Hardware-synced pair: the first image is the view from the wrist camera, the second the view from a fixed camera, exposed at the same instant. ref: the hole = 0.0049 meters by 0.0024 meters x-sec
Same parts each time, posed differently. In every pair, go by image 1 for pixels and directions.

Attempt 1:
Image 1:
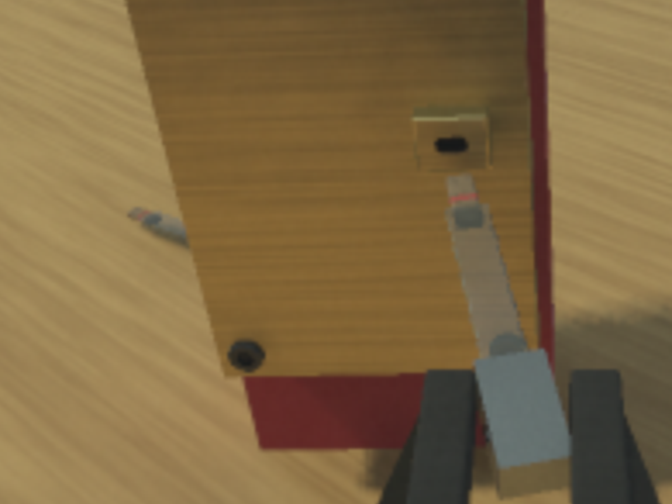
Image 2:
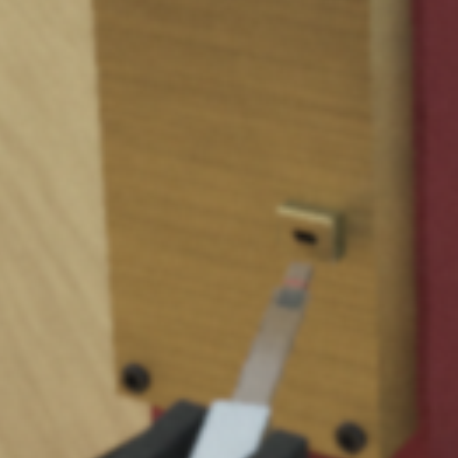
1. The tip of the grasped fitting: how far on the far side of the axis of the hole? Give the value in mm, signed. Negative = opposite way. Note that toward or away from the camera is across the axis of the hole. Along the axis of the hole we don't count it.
4.0
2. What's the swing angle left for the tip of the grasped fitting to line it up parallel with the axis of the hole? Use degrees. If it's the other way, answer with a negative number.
-16
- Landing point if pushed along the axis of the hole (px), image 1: [460, 170]

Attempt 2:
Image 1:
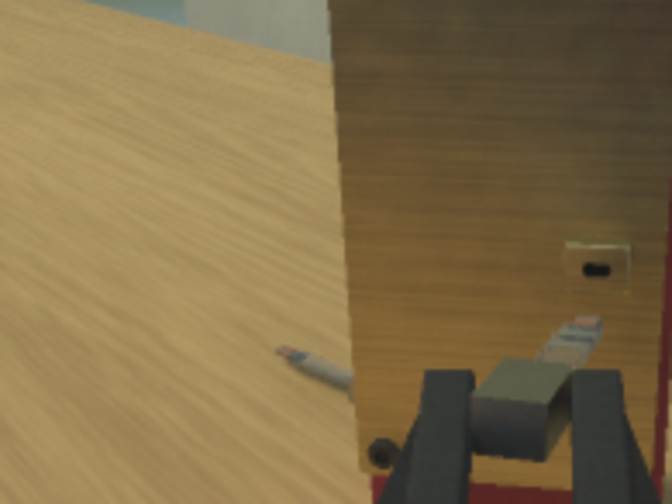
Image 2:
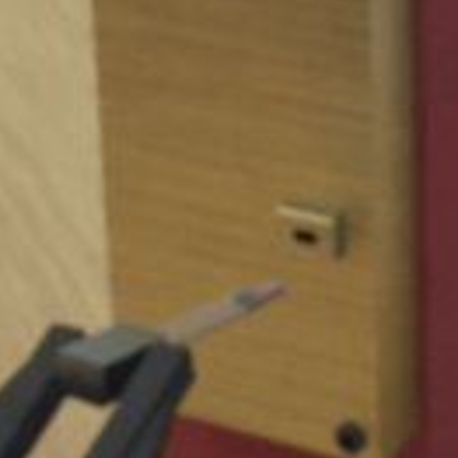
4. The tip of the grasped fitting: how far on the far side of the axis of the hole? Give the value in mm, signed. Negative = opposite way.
5.0
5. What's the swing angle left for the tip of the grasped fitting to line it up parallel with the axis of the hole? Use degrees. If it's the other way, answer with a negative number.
7
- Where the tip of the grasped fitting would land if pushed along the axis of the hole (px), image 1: [595, 297]

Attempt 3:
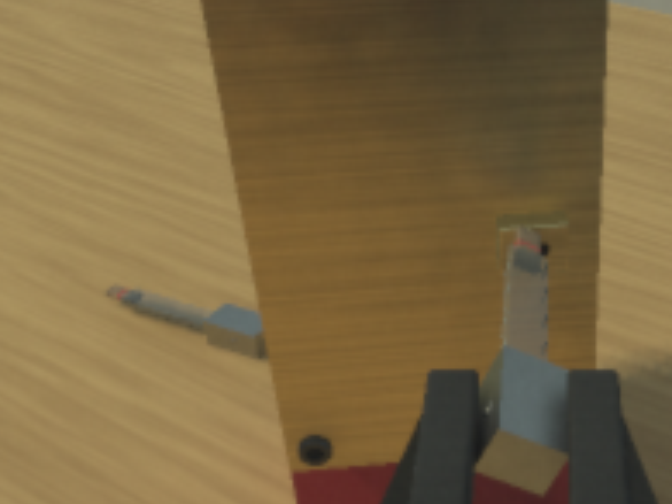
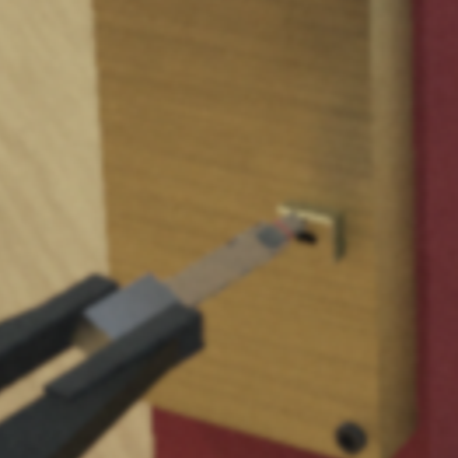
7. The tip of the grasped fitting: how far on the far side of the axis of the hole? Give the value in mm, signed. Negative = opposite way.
-3.6
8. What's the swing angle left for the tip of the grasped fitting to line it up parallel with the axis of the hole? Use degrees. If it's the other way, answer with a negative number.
8
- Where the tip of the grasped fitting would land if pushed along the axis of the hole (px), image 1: [527, 232]

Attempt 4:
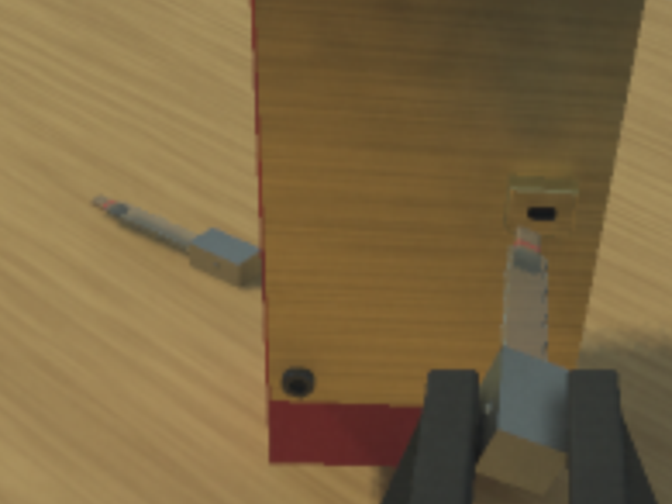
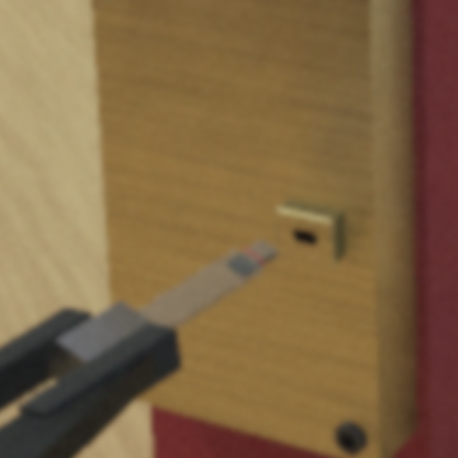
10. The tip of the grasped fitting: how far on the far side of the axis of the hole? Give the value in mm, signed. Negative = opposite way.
-1.3
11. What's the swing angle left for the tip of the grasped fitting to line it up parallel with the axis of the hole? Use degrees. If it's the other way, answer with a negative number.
5
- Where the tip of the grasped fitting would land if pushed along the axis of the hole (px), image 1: [524, 210]

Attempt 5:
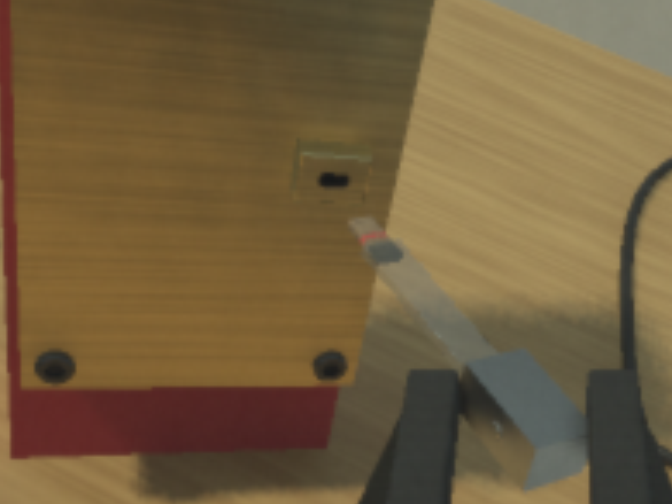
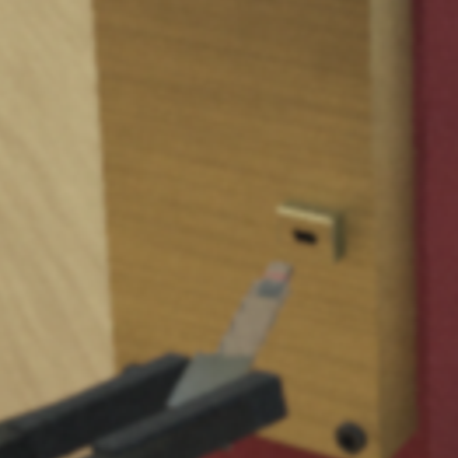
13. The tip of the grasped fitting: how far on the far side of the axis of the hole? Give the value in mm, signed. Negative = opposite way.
0.9
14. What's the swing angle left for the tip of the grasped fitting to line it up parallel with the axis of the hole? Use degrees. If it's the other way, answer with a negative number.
-14
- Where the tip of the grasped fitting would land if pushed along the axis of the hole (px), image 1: [345, 181]
